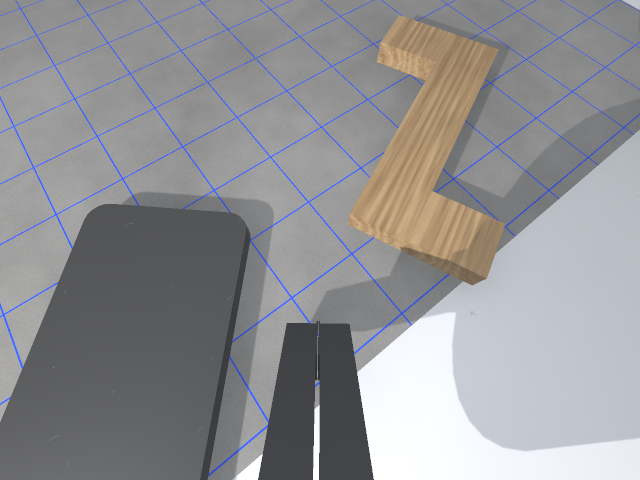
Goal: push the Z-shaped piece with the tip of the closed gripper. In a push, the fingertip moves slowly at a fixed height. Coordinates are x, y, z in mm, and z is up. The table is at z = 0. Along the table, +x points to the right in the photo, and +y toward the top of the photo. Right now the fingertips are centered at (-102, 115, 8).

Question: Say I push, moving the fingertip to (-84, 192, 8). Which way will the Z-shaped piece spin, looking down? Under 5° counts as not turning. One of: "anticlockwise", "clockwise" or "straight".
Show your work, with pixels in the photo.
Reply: The push goes from (318, 332) to (355, 167).
In the photo, it goes mostly up.
The center of mass is at (430, 128).
The push's line passes left of the center of mass.
Pushing up, left of the center of mass, turns it clockwise.
Answer: clockwise
